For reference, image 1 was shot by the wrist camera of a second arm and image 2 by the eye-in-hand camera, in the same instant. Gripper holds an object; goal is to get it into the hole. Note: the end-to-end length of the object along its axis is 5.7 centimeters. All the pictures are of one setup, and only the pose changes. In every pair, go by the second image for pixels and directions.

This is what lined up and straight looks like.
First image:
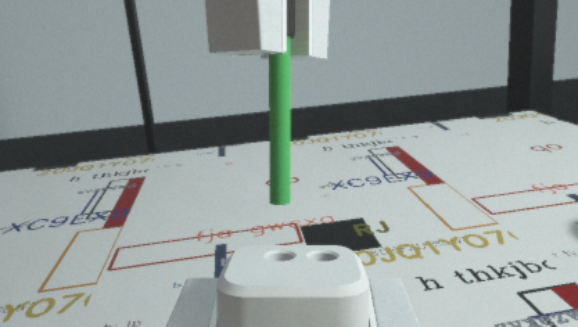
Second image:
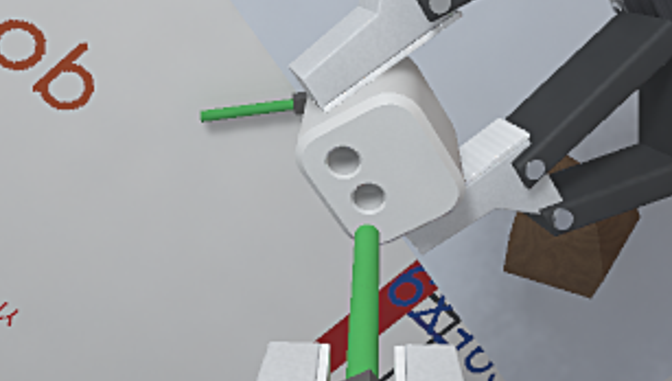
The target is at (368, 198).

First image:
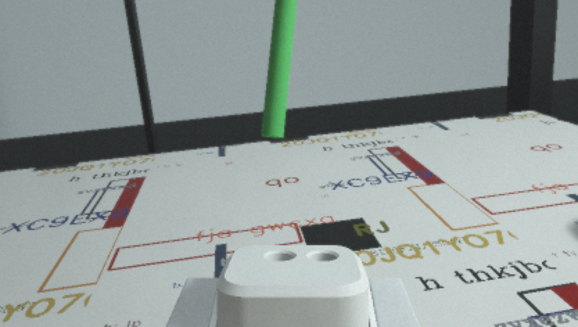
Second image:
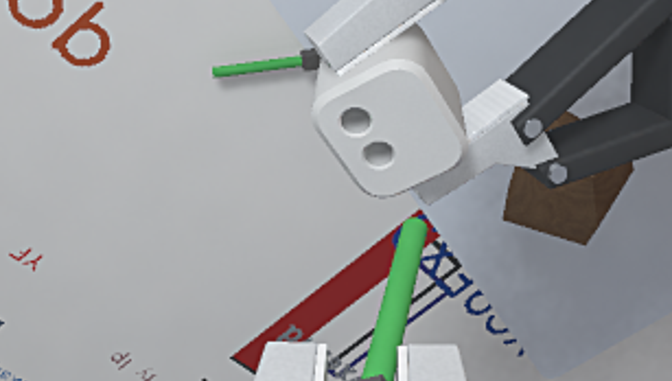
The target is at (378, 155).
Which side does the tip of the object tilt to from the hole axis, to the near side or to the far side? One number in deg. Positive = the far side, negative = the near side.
0.4
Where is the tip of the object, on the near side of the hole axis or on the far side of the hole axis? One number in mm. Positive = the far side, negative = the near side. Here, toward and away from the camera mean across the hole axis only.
-2.3
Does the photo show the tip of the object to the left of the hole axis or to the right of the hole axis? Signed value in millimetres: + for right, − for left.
6.9
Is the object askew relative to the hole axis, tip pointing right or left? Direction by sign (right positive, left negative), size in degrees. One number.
10.8
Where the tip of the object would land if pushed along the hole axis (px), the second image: (410, 145)
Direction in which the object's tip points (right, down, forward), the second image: [0.18, -0.48, 0.86]
